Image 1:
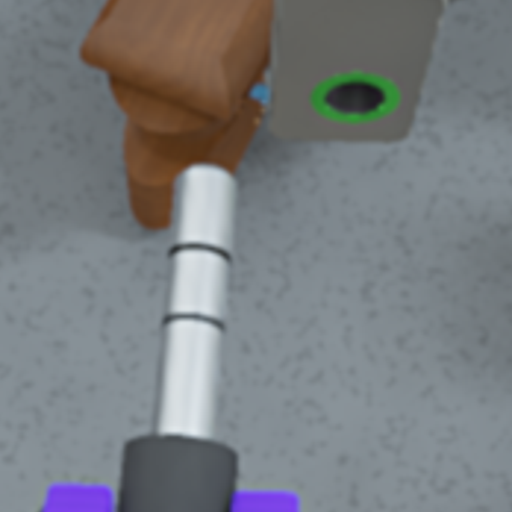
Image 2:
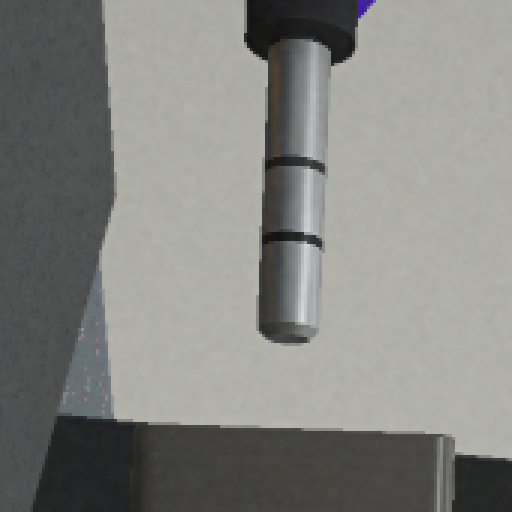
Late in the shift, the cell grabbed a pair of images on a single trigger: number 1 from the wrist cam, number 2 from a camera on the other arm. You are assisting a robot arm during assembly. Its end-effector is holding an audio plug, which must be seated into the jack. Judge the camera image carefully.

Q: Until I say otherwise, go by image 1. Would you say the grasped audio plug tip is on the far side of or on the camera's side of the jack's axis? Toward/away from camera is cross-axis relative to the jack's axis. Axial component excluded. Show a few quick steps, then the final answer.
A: Image 1: tip at (207, 176), jack at (355, 98)
Image 2: tip at (287, 339), jack at (241, 435)
Let g be the gap along the axis, d the offset away from image 1's camera, and s the offset to the right in image 1
s ≈ -15.3 mm
In image 1 it looks 7.4 mm out along the axis: 0.85 g + 0.53 d + 0.03 s = 7.4
In image 2 it looks 4.3 mm across the axis (right is positive): -1.0 d - 0.03 s = 4.3
Solving: g = 11.6 mm, d = -3.8 mm
So: camera's side
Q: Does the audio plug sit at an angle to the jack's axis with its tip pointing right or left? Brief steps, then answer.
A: Tip at (207, 176)
30 mm back along its center line: (181, 452)
If it were straight, that would be at (196, 454)
The difference has a component of 15.0 px left
At about 10.21 px/mm, that's 15.0 / 10.21 = 1.5 mm
Its back end leans asin(1.5 / 30) = 3° that way, so its tip points right
So: right
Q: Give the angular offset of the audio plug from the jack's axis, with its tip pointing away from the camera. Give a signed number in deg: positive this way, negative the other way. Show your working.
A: If it were straight, the audio plug would be seen about 61° from end-on
It's seen about 61° from end-on
Its back end leans 61 - 61 = 0°
So: 0
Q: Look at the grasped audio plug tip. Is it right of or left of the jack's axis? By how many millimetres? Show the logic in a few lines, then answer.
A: Tip at (207, 176), jack at (355, 98)
Gap along the axis ≈ 11.7 mm
Pushed straight in, it lands at (211, 75)
Its miss has a component of 144.5 px left
Scale that way ≈ 9.43 px/mm
Offset = 144.5 / 9.43 = 15.3 mm
So: left, 15.3 mm
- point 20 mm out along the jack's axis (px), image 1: (353, 270)
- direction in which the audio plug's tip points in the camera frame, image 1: [0.08, -0.97, 0.24]
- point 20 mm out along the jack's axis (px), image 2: (248, 211)
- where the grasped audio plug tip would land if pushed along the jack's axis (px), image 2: (284, 455)
